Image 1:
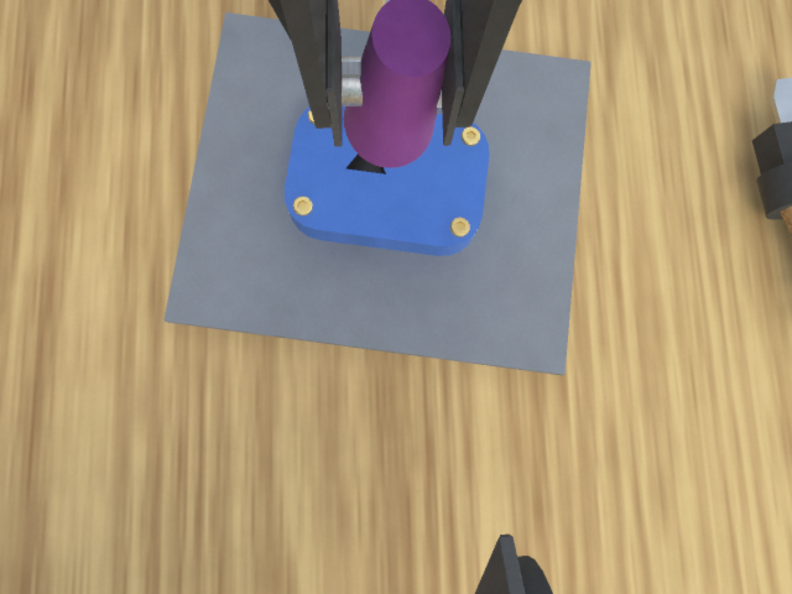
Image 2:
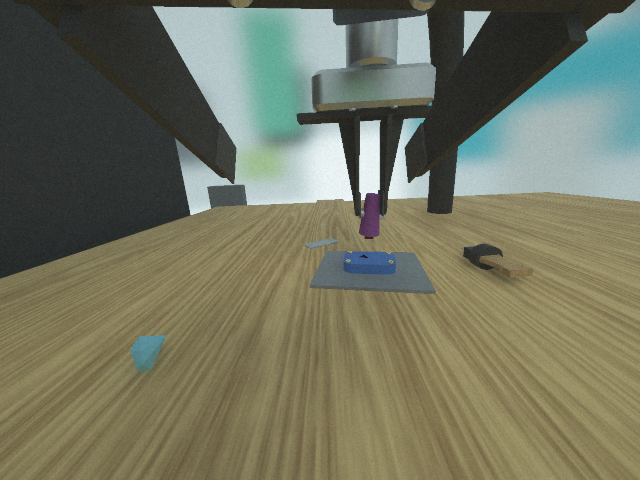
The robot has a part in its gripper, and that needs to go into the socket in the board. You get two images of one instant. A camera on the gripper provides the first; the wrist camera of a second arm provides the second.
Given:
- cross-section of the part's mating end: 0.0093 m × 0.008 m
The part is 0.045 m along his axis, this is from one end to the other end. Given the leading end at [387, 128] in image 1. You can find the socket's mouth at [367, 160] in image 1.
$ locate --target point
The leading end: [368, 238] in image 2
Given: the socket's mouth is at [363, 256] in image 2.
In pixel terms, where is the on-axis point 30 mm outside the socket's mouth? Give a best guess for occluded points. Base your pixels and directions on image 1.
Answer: [365, 107]

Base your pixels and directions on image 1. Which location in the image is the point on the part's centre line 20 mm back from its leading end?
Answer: [396, 94]

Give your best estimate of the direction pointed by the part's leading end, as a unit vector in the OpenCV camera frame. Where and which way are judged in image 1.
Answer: [-0.10, 0.10, 0.99]

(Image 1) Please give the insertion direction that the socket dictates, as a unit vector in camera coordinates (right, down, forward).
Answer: [-0.03, 0.19, 0.98]

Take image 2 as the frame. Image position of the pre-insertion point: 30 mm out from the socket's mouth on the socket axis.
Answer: [363, 228]

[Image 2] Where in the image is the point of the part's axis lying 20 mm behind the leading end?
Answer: [370, 219]

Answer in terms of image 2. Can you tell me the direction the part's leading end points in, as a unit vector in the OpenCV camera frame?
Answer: [-0.03, 0.93, 0.35]

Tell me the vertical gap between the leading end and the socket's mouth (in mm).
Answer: 20.1

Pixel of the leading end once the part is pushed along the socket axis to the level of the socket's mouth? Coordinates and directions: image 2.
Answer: [368, 256]

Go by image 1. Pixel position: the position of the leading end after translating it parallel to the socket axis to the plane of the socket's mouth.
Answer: [386, 161]

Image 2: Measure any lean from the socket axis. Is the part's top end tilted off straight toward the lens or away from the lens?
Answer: Toward the lens, 4 degrees.

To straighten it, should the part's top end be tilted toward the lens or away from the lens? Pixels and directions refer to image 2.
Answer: Away from the lens, 4 degrees.

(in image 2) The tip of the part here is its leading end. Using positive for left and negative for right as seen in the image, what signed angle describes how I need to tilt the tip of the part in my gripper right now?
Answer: -5°

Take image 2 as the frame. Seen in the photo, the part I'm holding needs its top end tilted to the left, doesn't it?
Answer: Yes

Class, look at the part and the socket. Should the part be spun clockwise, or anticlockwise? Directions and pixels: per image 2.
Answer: clockwise

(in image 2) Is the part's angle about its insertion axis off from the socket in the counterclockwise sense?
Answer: Yes.

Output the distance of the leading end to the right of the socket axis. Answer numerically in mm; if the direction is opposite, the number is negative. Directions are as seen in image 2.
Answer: +4.9

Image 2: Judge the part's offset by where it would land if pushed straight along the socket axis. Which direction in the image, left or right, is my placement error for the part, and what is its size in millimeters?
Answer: Right, 4.9 mm

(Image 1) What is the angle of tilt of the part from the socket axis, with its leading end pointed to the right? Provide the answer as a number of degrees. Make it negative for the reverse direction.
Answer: -5
